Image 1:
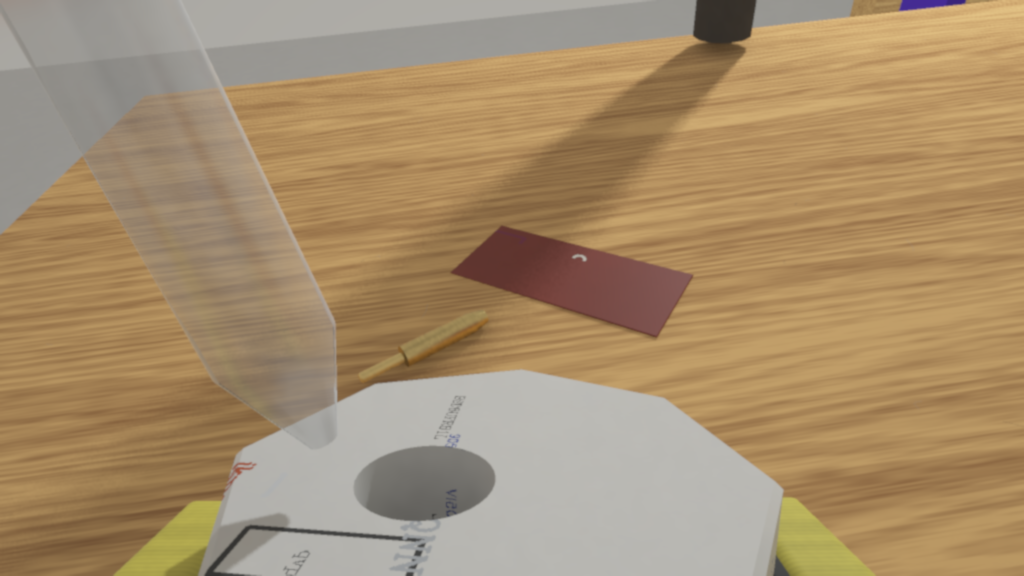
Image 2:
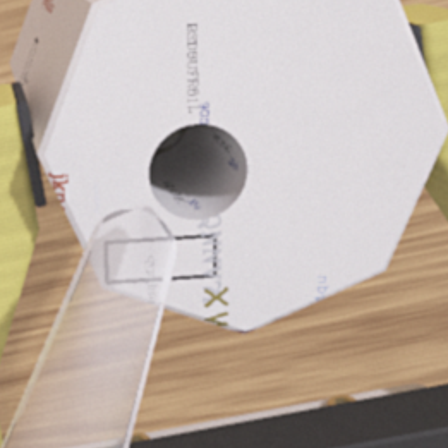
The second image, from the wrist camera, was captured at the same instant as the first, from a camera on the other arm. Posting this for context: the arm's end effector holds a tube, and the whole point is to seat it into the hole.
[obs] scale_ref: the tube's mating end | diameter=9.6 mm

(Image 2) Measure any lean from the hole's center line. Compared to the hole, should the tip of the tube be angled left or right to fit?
Left.
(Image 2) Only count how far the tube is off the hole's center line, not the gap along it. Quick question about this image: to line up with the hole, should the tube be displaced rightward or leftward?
It should be displaced rightward.
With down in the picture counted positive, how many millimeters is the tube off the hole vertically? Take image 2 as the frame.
3.8 mm
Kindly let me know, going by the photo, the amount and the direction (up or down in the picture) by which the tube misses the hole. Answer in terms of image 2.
Down, 3.8 mm
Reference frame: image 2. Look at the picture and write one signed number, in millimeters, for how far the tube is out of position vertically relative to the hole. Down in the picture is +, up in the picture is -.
+3.8 mm
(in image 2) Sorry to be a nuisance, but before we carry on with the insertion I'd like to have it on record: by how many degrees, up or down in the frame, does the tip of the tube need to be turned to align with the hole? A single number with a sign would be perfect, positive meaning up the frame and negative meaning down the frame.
-10.0°
